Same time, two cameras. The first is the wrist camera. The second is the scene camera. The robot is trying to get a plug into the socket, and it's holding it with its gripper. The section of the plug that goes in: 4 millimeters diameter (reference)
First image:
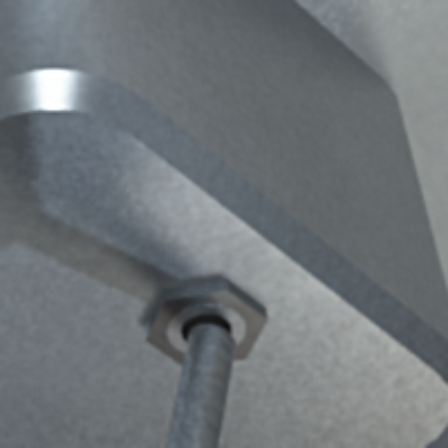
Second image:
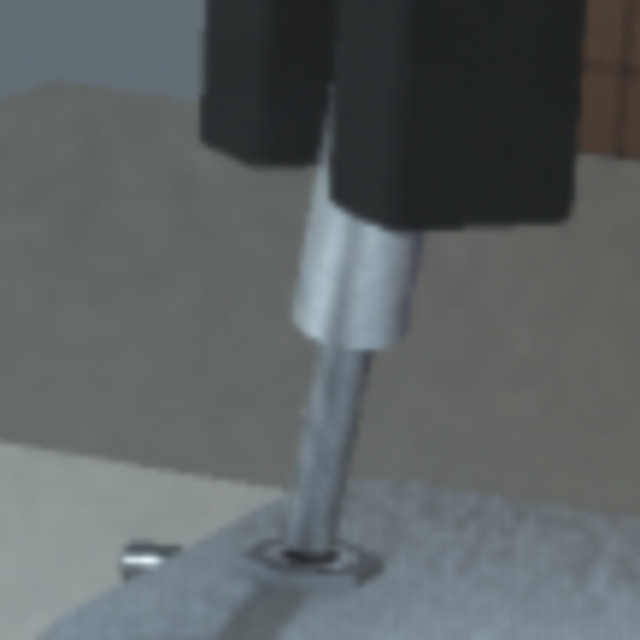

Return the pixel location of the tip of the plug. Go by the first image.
(213, 334)

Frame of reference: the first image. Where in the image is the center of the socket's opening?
(206, 330)

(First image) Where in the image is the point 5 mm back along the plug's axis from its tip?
(203, 389)

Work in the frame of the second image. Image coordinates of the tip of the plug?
(306, 547)

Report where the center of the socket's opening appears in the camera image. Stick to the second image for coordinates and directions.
(311, 555)

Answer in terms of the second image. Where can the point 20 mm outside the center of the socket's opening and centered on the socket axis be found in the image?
(329, 279)

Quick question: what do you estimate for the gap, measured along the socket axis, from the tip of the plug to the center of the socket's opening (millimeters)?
1

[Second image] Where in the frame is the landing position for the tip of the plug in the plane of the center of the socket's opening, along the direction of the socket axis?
(306, 553)

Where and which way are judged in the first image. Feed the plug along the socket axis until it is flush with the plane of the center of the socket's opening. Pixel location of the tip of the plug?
(213, 329)

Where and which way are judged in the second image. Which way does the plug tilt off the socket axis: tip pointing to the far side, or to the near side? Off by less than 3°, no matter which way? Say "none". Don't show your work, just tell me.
Far side

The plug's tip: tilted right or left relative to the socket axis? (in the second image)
Left

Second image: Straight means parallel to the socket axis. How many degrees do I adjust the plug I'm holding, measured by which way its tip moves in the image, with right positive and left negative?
6°

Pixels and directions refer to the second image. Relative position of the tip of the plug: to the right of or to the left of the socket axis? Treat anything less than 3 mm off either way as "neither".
neither

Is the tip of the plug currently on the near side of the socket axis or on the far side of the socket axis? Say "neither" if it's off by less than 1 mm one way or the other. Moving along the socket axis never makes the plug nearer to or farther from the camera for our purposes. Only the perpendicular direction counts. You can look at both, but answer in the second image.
neither

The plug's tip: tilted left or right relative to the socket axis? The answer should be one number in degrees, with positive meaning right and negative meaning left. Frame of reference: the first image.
15

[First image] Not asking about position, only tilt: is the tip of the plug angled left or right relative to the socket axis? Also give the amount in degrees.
15° right
